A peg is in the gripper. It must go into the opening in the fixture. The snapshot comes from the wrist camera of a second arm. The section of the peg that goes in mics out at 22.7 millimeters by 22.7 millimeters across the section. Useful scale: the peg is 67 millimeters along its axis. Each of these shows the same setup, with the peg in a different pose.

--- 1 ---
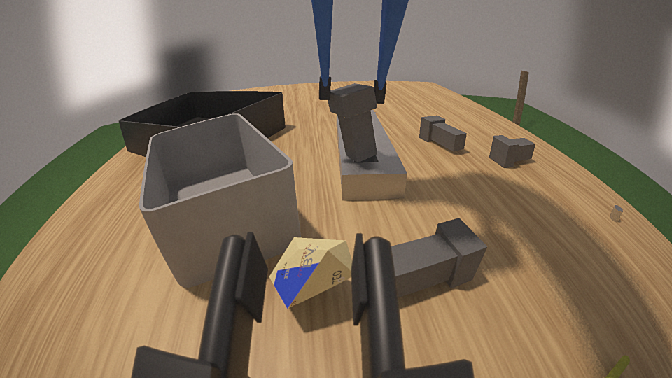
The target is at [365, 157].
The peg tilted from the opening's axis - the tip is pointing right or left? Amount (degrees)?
Right, 10°

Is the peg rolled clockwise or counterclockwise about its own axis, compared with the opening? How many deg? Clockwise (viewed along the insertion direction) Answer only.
Counterclockwise, 26°

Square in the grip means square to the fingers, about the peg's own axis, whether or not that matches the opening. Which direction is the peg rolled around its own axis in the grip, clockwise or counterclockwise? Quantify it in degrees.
Counterclockwise, 26°

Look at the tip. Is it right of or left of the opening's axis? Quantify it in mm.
Left, 3.9 mm
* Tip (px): [361, 154]

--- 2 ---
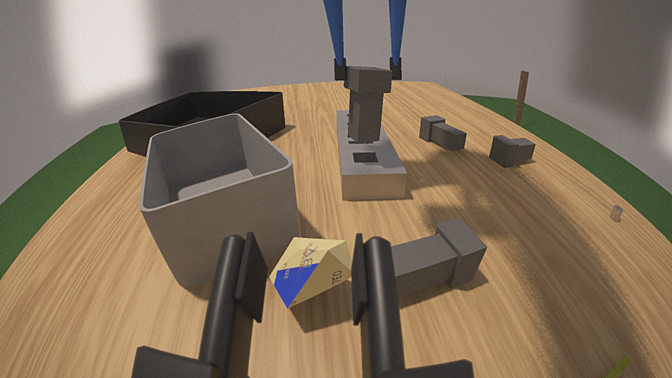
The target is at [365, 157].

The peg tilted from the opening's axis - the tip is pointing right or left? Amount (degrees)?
Left, 3°

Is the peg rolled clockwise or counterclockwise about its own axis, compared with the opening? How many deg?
Counterclockwise, 19°

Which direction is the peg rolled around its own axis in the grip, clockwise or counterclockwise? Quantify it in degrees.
Counterclockwise, 29°

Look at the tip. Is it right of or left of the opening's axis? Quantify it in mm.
Left, 2.5 mm
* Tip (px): [363, 138]

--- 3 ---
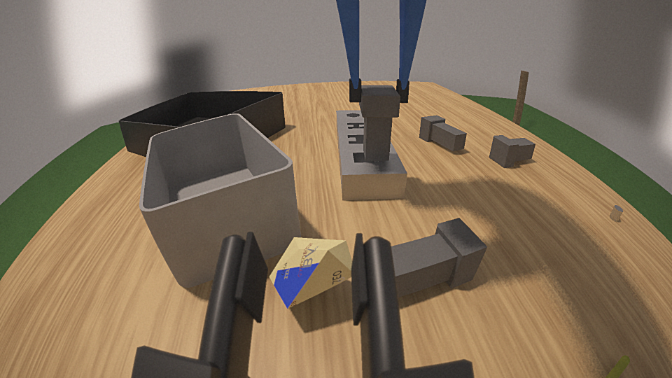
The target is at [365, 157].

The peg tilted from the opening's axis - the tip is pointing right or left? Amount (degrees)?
0°

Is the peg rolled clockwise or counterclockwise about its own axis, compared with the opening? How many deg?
Clockwise, 1°

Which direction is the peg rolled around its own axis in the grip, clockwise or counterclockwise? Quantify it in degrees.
0°

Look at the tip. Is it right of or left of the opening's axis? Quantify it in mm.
Right, 10.2 mm
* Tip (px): [375, 154]

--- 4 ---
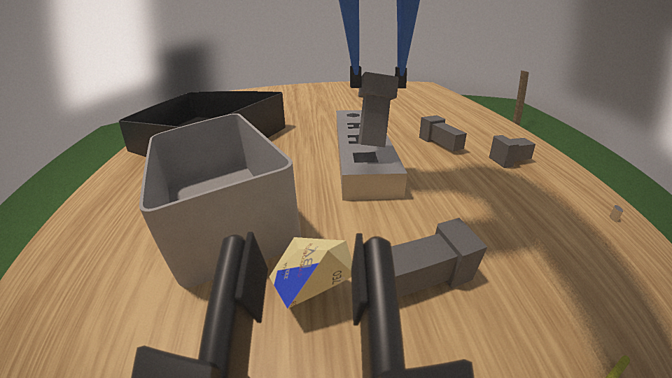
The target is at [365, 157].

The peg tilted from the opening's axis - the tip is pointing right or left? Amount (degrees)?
Left, 5°

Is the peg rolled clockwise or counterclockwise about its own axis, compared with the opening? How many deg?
0°

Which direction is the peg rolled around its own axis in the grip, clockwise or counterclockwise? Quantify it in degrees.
Counterclockwise, 1°

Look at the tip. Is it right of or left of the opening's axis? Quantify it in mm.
Right, 5.3 mm
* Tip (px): [371, 145]

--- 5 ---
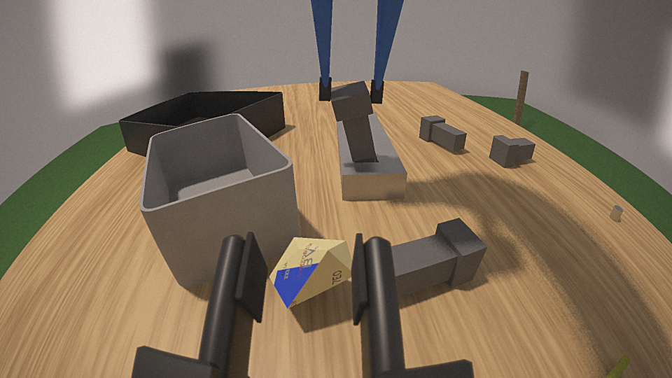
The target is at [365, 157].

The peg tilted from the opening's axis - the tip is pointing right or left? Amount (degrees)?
Right, 12°

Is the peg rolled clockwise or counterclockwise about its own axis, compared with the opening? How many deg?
0°

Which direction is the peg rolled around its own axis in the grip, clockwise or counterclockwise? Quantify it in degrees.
Counterclockwise, 1°

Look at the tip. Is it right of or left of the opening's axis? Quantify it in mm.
Left, 2.4 mm
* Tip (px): [362, 152]

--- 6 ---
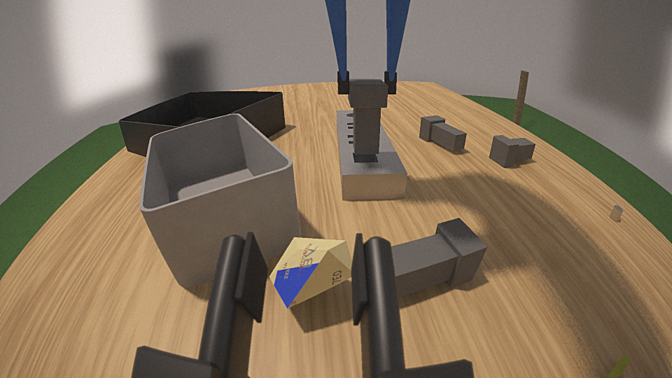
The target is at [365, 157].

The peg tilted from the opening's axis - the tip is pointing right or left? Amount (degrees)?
0°

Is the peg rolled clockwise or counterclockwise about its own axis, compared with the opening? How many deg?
0°

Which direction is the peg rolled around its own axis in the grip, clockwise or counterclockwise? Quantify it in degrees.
0°

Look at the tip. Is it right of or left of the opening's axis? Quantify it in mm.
0.0 mm
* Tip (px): [365, 149]

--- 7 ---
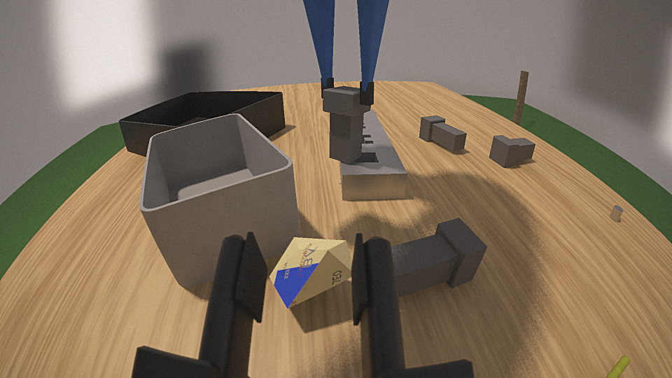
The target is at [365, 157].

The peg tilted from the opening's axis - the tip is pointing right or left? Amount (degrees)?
Left, 2°

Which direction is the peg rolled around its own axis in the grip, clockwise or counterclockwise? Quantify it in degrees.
0°

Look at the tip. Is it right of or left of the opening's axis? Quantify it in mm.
Left, 19.6 mm
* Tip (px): [345, 157]

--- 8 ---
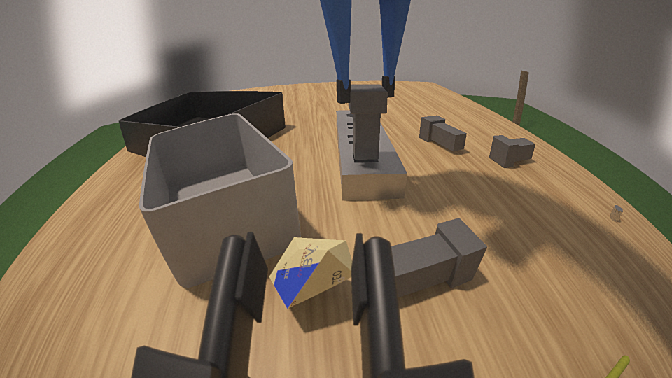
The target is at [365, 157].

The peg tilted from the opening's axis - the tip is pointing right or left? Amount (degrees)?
0°

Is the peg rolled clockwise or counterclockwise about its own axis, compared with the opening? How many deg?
0°

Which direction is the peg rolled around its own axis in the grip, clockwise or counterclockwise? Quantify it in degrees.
Clockwise, 27°

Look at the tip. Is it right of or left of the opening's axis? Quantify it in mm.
0.0 mm
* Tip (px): [365, 154]
